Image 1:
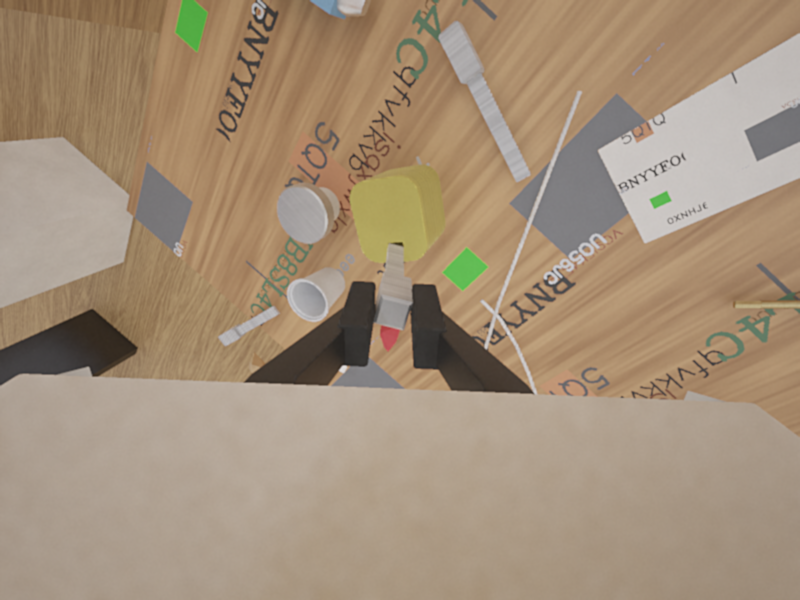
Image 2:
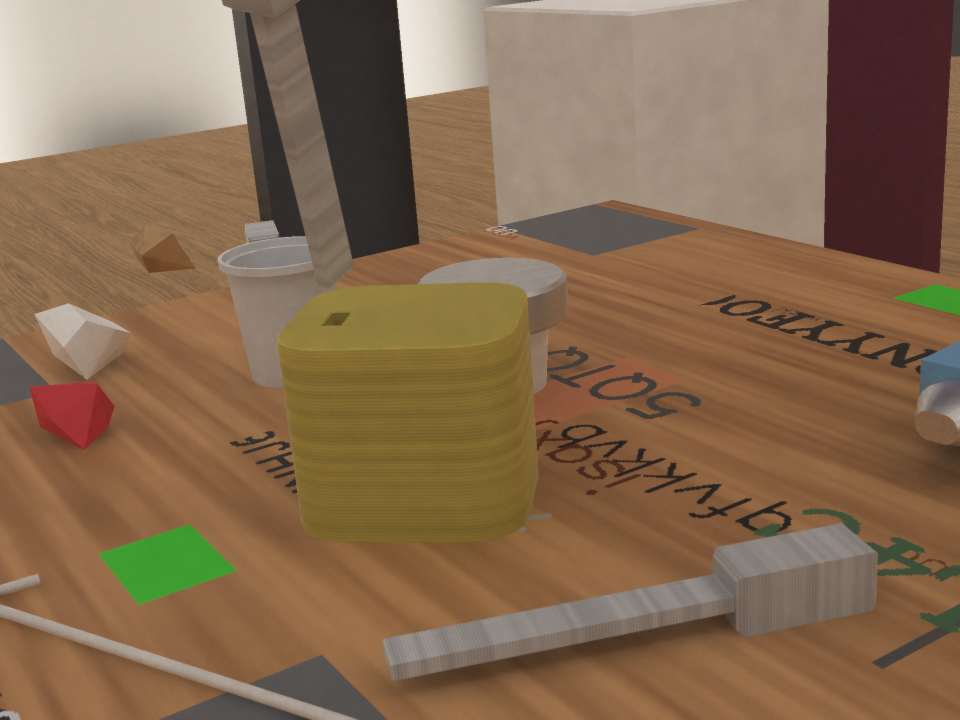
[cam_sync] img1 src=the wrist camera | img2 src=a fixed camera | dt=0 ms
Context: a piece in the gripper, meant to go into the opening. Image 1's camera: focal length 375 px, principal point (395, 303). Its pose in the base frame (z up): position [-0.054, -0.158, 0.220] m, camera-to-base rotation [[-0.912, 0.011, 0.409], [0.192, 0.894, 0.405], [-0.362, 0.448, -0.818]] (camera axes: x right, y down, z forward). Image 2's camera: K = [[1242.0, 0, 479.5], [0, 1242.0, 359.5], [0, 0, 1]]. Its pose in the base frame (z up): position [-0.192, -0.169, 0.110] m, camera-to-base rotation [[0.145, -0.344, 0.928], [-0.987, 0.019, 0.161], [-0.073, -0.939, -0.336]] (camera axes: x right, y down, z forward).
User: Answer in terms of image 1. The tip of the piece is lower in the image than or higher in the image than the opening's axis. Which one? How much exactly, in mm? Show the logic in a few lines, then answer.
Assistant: Tip at (395, 247), opening at (396, 246)
Gap along the axis ≈ 9.3 mm
Pushed straight in, it lands at (401, 241)
Its miss has a component of 5.0 px toward the top of the picture
Scale that way ≈ 1.76 px/mm
Offset = 5.0 / 1.76 = 2.8 mm
Answer: Higher, 2.8 mm
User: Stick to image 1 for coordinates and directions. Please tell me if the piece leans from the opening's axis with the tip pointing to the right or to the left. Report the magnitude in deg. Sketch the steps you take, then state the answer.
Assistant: Tip at (395, 247)
50 mm back along its center line: (394, 281)
If it were straight, that would be at (351, 287)
The difference has a component of 40.5 px to the right
At about 2.31 px/mm, that's 40.5 / 2.31 = 17.5 mm
Its rear end leans asin(17.5 / 50) = 20° that way, so its tip points to the left
Answer: Left, 20 deg
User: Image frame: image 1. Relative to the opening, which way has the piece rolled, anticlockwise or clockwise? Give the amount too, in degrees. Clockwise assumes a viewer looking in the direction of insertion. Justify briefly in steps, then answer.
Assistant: Across its tip, its midline runs from (388, 245) to (402, 249)
Matched to the opening, that would run from (388, 248) to (402, 246)
So it's rolled about 26° clockwise
Answer: Clockwise, 26 deg
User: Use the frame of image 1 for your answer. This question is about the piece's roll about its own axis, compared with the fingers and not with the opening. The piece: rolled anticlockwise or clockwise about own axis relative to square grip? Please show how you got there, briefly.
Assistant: Across its tip, its midline runs from (388, 245) to (402, 249)
Square in the fingers, that would run from (388, 247) to (402, 247)
So it's rolled about 13° clockwise
Answer: Clockwise
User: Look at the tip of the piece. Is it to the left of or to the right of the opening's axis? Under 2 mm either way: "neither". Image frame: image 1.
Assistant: Right
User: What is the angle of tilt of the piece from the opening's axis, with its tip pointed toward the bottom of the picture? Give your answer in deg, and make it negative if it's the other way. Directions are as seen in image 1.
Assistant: 5
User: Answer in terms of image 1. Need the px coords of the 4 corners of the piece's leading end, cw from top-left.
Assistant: (389, 243), (403, 246), (401, 251), (387, 248)
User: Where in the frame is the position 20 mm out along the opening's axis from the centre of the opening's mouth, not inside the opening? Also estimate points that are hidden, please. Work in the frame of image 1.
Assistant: (381, 258)
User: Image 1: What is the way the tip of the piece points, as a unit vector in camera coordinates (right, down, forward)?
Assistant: [0.01, -0.41, 0.91]
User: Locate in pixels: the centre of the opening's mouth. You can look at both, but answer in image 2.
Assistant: (336, 318)
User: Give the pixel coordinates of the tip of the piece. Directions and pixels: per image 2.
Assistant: (336, 277)
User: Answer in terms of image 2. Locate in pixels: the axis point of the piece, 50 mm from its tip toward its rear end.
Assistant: (278, 30)
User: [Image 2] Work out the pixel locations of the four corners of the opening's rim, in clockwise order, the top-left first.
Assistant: (332, 311), (351, 310), (340, 324), (320, 325)
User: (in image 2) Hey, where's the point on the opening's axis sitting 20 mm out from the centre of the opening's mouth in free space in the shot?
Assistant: (324, 216)
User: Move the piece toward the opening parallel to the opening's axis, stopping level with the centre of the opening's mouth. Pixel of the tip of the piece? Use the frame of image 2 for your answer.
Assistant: (341, 323)
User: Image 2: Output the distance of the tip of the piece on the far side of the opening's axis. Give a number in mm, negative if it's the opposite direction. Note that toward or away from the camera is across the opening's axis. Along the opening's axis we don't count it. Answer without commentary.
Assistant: -4.2
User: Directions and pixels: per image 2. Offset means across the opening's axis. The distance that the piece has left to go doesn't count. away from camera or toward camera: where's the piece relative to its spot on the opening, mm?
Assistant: toward camera, 4.2 mm
